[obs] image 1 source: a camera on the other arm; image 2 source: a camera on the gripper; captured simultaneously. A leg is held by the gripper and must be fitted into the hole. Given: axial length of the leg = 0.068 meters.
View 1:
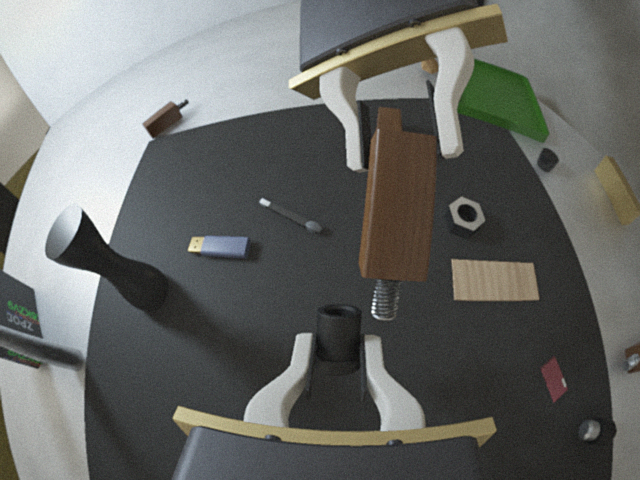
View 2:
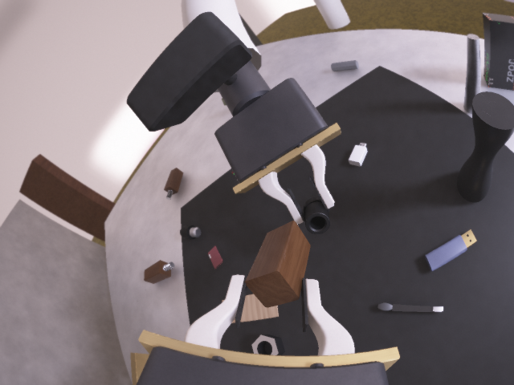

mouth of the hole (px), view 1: (339, 310)
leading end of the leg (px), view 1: (383, 315)
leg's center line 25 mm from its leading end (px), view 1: (392, 253)
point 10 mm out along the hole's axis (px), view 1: (340, 287)
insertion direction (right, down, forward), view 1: [-0.02, 1.00, 0.06]
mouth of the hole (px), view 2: (317, 224)
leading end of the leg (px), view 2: (292, 227)
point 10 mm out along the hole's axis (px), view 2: (318, 231)
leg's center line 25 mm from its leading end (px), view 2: (286, 245)
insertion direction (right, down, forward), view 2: [0.18, -0.36, 0.91]
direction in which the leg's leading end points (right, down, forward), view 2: [0.28, -0.32, 0.90]
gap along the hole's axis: 1 mm
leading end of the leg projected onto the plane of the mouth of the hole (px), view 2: (292, 226)
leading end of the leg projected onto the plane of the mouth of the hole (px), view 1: (383, 316)

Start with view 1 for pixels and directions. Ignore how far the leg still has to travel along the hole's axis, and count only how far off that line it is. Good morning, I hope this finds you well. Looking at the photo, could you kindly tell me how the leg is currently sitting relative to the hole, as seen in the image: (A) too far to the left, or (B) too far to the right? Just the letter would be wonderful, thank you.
B

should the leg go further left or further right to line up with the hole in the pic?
further left

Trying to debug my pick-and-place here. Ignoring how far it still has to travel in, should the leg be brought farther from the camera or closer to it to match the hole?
Farther

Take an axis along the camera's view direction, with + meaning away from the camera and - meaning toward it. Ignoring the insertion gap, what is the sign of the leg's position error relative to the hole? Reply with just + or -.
-

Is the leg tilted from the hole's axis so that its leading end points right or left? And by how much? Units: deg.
3.9 degrees left

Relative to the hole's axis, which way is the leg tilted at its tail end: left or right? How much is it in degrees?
3.9 degrees right

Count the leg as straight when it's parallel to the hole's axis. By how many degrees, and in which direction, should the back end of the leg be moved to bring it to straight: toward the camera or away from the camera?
4.7°, away from the camera
